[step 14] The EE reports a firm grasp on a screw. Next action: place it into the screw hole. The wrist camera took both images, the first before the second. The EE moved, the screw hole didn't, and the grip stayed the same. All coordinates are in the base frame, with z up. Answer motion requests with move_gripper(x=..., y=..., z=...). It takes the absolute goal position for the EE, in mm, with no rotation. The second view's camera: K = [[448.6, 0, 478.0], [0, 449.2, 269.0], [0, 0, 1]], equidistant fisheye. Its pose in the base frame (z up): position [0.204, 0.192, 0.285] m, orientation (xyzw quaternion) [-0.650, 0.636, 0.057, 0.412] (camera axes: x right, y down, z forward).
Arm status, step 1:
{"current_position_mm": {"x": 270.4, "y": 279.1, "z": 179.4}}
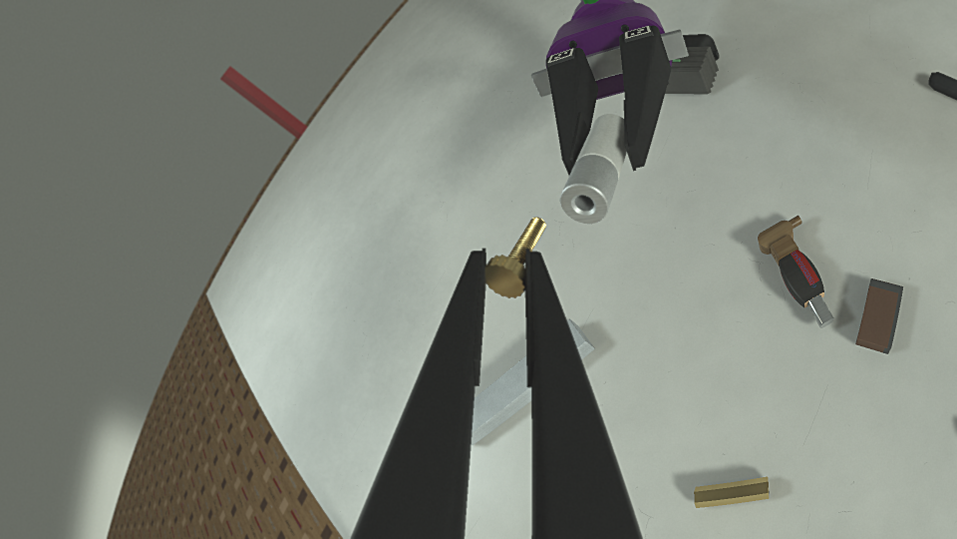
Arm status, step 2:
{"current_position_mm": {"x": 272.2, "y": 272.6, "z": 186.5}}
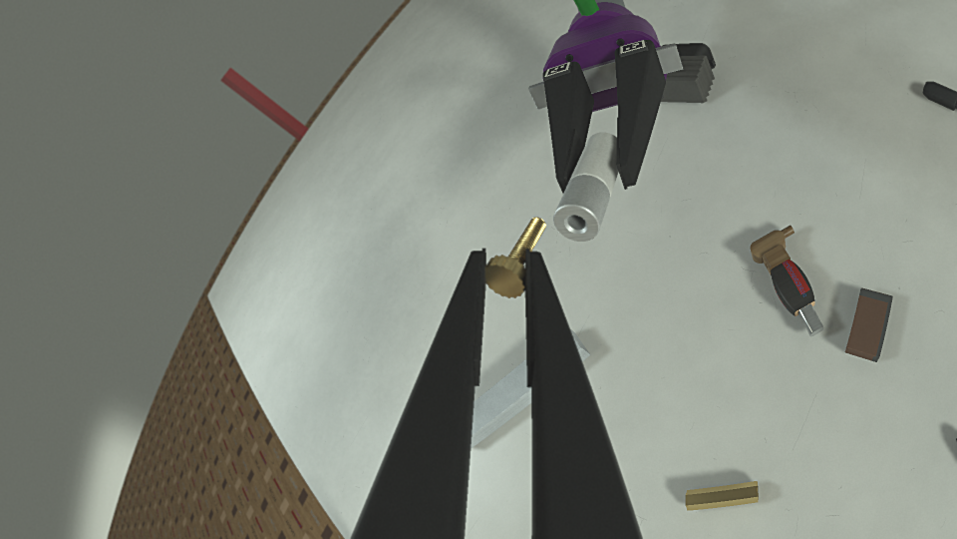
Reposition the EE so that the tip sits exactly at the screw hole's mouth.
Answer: move_gripper(x=274.7, y=262.3, z=178.1)
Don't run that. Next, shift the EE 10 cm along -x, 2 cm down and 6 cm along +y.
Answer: move_gripper(x=172.2, y=332.6, z=166.5)
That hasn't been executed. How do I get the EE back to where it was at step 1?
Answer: move_gripper(x=270.4, y=279.1, z=179.4)
